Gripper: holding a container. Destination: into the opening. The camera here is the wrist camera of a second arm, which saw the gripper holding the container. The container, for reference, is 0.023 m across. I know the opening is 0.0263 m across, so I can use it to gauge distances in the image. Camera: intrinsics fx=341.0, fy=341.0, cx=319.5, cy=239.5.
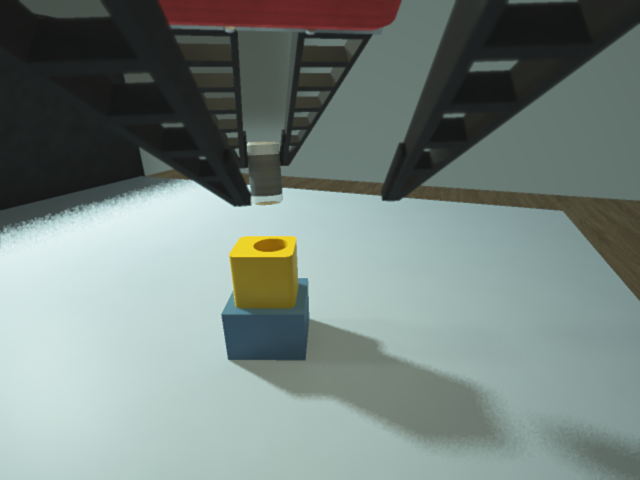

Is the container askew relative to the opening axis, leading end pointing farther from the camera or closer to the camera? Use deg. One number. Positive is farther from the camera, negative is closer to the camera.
-8
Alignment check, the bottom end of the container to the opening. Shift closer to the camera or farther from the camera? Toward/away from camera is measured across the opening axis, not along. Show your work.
Leading end at (267, 203), opening at (270, 244)
Gap along the axis ≈ 30.7 mm
Pushed straight in, it lands at (270, 241)
Its miss has a component of 3.4 px farther from the camera
Scale that way ≈ 0.5 px/mm
Offset = 3.4 / 0.5 = 6.8 mm
So: Closer
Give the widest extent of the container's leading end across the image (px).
26
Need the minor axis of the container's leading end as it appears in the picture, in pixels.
4
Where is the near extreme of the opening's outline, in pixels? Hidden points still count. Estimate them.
(271, 251)
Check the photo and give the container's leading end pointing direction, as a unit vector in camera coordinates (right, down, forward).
[0.05, 0.96, 0.26]
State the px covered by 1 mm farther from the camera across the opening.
0.5
